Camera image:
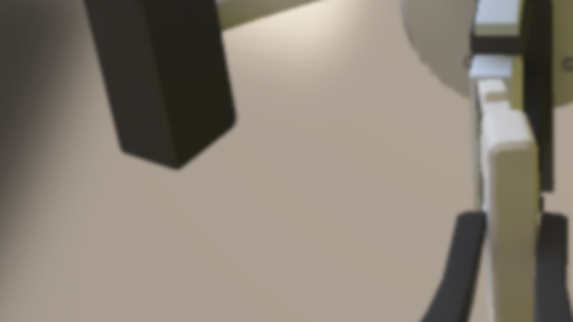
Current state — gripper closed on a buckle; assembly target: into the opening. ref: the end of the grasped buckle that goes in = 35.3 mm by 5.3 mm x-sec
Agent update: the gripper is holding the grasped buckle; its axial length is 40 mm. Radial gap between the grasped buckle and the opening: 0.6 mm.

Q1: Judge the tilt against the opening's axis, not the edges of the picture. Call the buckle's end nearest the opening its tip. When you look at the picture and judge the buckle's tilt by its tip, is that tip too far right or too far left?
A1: The tip is too far left.
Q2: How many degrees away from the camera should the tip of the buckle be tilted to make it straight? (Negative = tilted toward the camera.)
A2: -9.1°
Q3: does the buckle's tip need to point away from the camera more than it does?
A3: no
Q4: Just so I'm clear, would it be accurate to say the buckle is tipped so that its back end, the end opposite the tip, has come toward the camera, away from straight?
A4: Yes
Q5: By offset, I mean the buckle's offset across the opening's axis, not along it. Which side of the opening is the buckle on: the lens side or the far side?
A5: the lens side
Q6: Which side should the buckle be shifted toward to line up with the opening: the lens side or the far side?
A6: the far side
